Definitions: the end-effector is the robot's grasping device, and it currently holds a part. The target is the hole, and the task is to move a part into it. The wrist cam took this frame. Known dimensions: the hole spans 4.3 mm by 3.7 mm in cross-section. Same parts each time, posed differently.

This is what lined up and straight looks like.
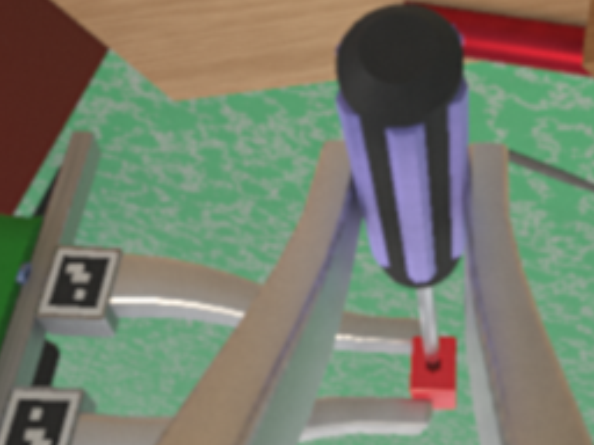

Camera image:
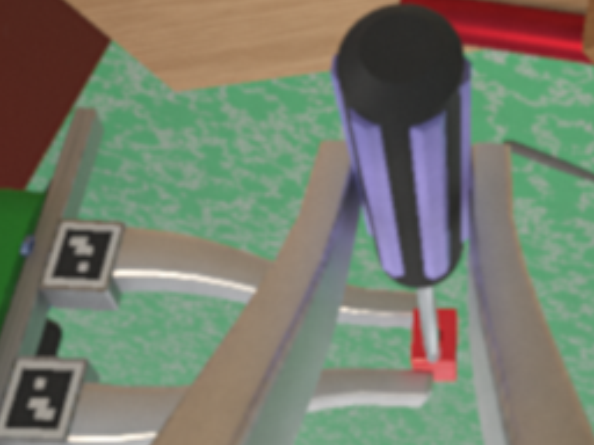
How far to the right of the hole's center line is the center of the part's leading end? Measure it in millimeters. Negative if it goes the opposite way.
0

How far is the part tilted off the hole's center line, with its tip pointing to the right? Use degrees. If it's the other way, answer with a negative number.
0
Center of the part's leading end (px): (432, 355)
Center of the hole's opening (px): (434, 334)
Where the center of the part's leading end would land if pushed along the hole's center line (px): (433, 360)

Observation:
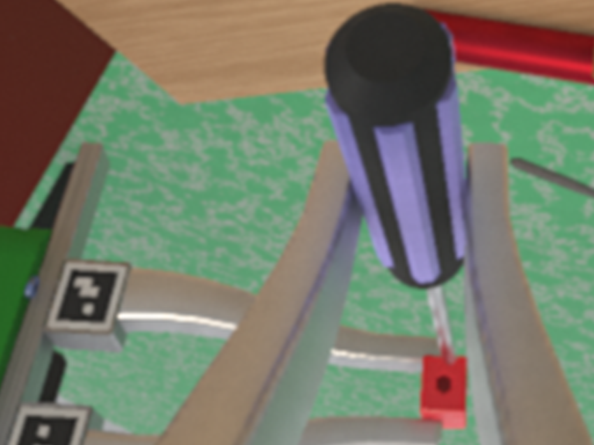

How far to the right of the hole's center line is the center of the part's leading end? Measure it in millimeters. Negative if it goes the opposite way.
1

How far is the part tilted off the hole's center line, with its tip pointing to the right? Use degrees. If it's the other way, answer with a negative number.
2
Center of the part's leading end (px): (449, 357)
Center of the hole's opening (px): (444, 383)
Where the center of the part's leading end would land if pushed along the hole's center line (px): (449, 364)

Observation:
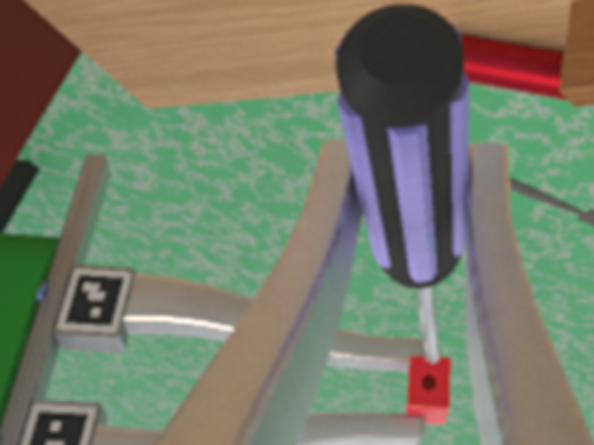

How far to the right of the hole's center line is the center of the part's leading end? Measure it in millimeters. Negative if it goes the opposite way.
0

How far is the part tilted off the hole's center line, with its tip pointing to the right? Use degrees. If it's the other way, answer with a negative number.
3
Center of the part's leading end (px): (432, 355)
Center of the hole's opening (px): (429, 381)
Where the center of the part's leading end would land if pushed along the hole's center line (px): (429, 381)

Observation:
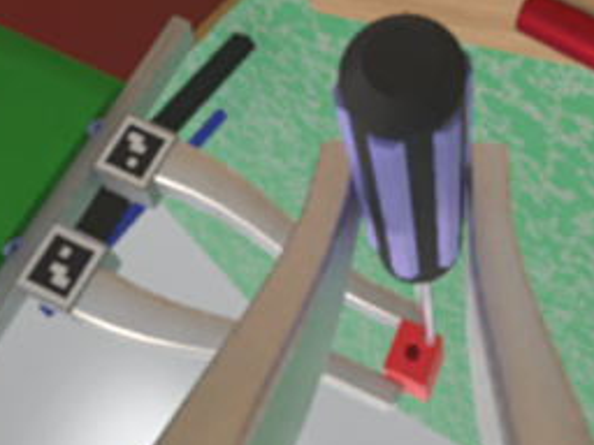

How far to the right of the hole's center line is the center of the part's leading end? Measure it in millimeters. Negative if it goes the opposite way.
4

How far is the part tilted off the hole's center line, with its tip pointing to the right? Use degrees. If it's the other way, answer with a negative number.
-1
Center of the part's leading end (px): (429, 338)
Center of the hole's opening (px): (412, 351)
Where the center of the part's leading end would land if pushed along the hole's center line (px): (430, 342)

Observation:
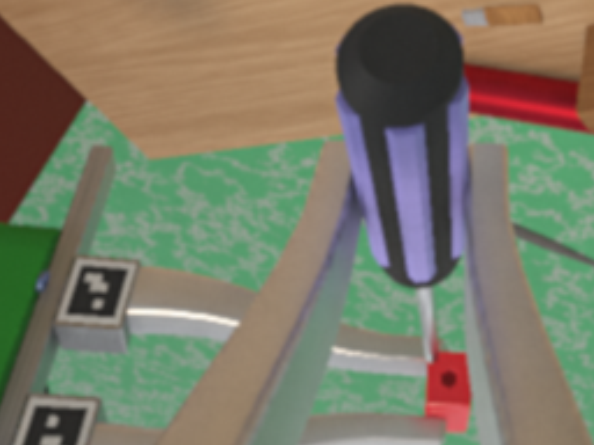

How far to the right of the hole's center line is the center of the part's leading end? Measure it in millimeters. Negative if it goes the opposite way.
-5

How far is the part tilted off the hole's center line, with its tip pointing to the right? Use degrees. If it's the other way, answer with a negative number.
2
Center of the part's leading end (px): (432, 355)
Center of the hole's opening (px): (449, 377)
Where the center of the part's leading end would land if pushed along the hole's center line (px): (431, 372)

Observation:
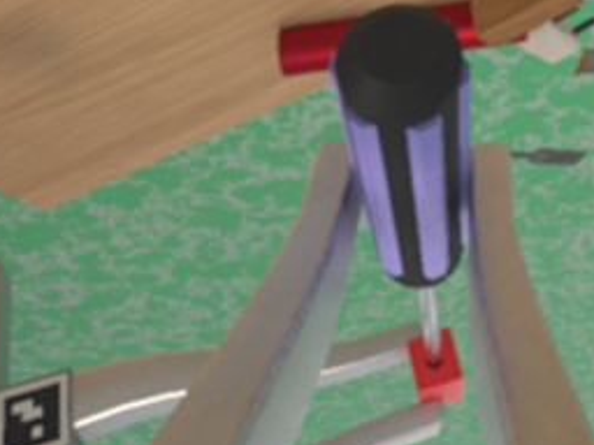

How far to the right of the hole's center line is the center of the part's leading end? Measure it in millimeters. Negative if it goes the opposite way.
0

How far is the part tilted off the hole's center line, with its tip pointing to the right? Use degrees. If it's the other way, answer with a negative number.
0
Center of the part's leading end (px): (434, 355)
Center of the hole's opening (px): (434, 359)
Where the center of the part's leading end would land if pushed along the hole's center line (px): (434, 358)

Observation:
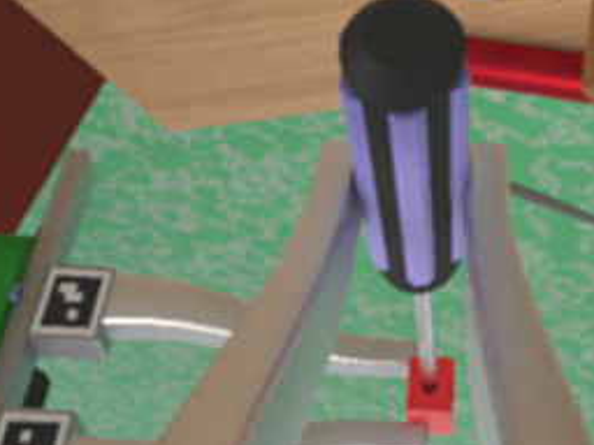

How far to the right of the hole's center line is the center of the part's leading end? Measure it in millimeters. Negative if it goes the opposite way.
0

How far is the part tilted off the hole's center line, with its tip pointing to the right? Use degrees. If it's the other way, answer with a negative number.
0
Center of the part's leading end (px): (430, 376)
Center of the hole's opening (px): (430, 384)
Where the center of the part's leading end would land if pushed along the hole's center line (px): (430, 384)
